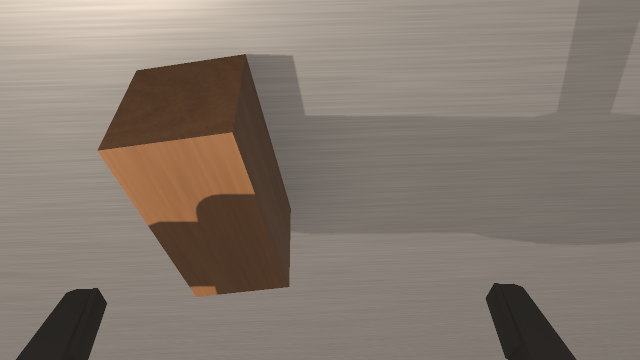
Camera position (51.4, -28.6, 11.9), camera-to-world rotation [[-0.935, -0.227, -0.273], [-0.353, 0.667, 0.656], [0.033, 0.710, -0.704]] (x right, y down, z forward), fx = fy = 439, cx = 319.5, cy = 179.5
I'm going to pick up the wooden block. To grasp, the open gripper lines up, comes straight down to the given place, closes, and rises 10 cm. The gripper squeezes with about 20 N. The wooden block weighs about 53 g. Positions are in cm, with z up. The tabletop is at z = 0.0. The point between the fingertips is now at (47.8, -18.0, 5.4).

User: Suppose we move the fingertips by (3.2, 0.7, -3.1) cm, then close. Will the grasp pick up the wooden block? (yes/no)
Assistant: yes

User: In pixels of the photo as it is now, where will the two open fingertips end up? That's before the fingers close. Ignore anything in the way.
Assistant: (26, 203) and (366, 202)
